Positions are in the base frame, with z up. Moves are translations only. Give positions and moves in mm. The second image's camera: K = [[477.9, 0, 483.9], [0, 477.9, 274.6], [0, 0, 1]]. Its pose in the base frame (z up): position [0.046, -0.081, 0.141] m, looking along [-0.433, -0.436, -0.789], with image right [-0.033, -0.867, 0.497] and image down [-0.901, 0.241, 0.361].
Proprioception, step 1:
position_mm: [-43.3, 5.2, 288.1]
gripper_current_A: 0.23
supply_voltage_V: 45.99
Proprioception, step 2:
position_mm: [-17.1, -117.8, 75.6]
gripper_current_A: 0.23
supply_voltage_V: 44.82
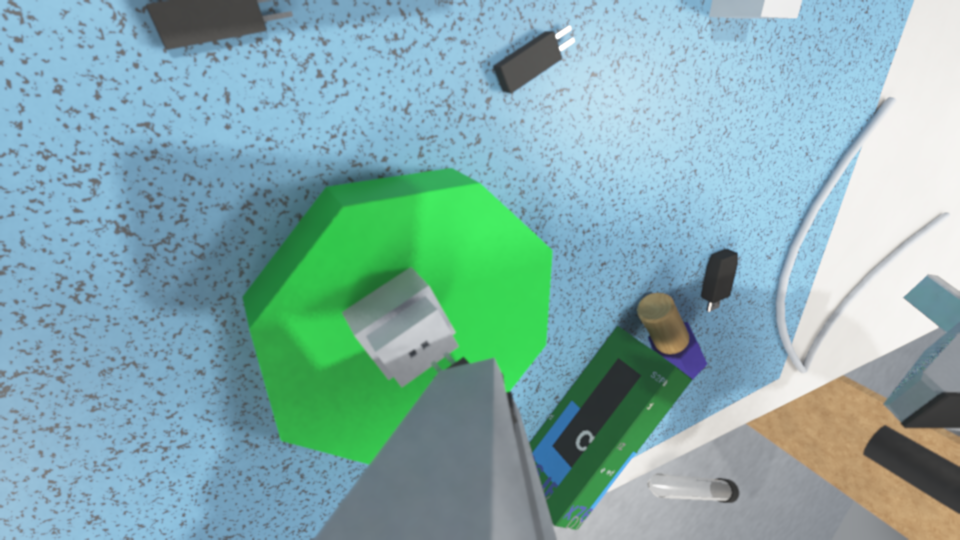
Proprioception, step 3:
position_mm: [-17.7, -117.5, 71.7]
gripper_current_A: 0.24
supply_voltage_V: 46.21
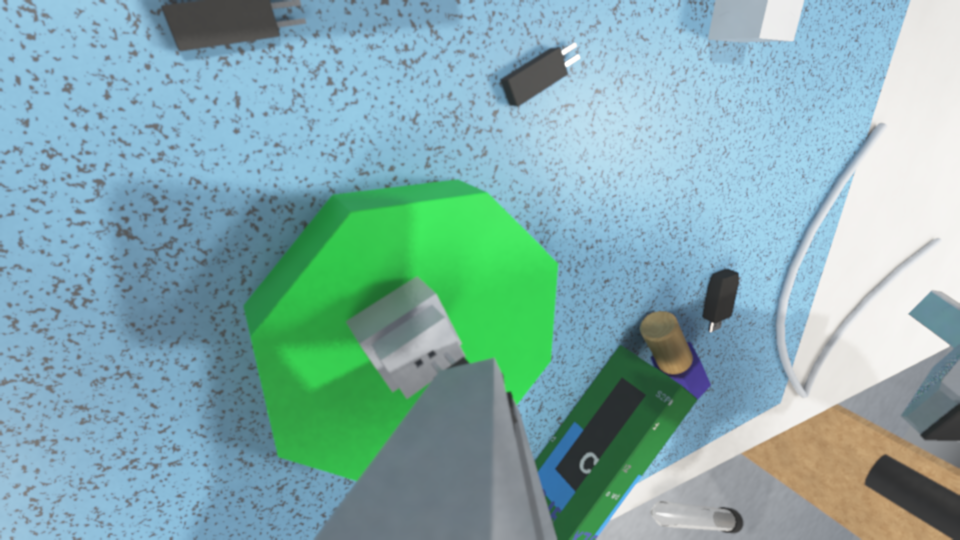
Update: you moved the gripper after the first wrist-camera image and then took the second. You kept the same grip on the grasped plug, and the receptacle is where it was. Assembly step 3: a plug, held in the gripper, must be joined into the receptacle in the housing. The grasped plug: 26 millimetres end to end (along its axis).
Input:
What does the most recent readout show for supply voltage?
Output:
46.21 V
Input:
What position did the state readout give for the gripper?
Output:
[-17.7, -117.5, 71.7]
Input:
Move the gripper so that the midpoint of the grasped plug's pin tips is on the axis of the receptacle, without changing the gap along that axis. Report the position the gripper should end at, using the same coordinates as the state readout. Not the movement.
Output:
[-18.4, -115.2, 71.7]
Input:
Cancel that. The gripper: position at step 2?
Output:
[-17.1, -117.8, 75.6]
